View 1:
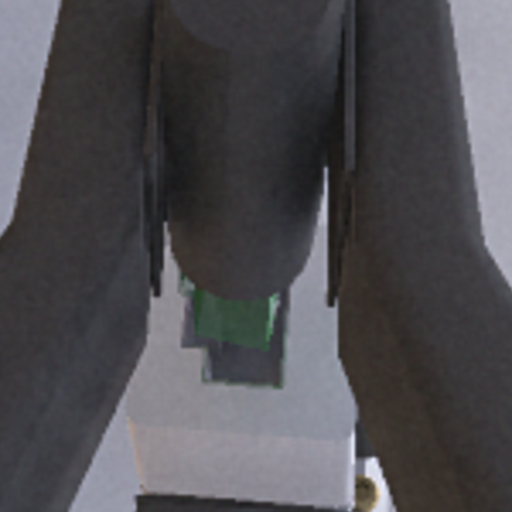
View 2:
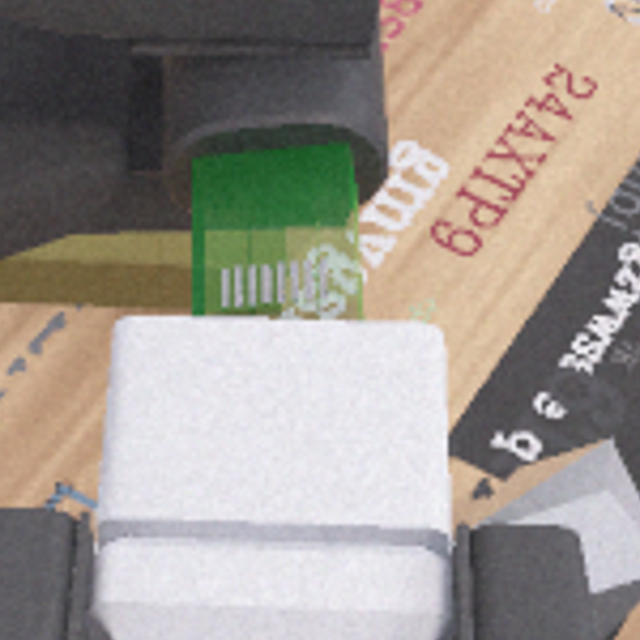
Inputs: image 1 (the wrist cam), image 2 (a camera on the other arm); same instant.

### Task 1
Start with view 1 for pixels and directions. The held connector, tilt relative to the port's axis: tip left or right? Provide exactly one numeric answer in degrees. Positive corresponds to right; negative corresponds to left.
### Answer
-3
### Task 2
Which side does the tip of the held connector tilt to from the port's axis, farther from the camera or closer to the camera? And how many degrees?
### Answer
3 degrees farther
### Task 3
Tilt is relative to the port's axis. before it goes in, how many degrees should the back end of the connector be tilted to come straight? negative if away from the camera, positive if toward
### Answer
-3°
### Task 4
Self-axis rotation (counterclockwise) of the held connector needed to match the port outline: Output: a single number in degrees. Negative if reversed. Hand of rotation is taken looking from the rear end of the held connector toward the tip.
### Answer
8
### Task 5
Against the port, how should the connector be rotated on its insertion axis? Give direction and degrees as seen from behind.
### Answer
Anticlockwise 8°
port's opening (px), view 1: (247, 321)
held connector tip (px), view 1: (244, 284)
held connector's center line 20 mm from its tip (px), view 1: (248, 181)
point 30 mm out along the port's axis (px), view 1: (236, 155)
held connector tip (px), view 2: (279, 337)
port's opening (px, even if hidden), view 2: (275, 418)
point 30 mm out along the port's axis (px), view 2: (284, 110)
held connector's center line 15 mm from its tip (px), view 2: (275, 176)
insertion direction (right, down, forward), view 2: [-0.06, 0.77, -0.63]
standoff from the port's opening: 7.3 mm
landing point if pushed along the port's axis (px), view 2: (277, 419)
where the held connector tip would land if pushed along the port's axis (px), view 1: (246, 320)
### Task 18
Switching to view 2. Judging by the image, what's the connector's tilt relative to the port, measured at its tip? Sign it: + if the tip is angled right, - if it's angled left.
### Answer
2°
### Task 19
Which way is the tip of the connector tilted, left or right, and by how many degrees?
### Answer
Right, 2 degrees
